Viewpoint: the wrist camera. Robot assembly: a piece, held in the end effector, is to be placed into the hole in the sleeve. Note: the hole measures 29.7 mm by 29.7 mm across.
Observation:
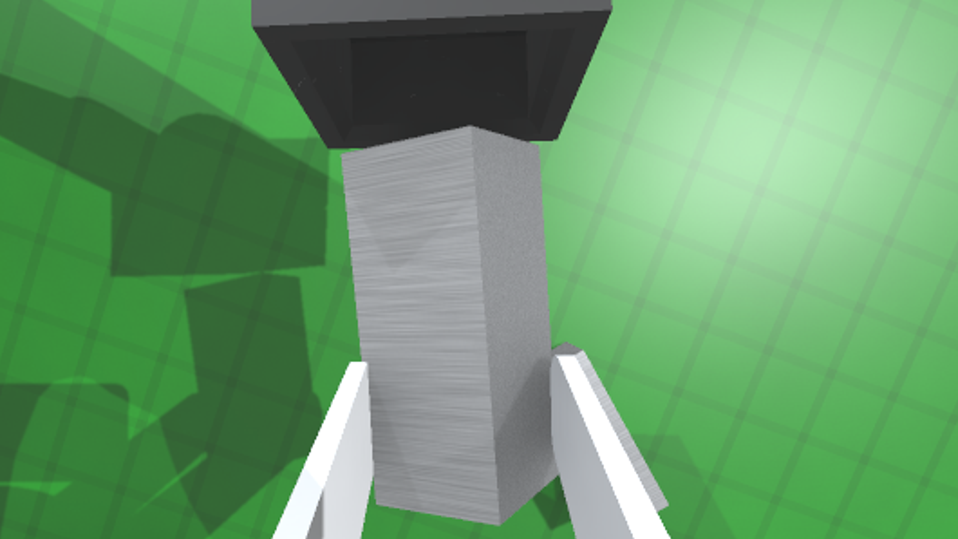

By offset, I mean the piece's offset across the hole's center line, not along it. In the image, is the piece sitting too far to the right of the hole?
Yes

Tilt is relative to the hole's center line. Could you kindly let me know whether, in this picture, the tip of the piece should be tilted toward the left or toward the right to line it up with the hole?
The tip should be tilted toward the right.

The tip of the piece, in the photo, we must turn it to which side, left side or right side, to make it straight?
right

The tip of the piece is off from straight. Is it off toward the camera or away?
toward

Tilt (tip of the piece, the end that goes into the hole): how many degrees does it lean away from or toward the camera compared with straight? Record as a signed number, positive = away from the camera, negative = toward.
-9°

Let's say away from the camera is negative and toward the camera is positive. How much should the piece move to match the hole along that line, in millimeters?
+10.0 mm

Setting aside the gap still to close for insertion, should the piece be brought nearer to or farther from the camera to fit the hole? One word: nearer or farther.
nearer
